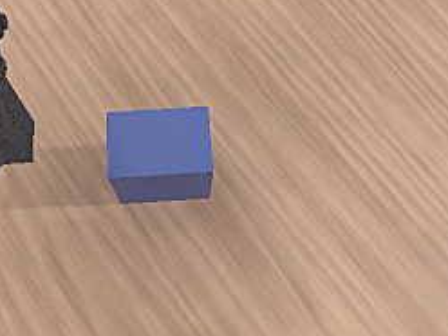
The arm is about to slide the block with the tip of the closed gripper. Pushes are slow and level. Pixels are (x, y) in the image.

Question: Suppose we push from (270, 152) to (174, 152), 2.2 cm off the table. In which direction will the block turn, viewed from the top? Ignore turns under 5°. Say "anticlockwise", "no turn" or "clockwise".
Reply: no turn
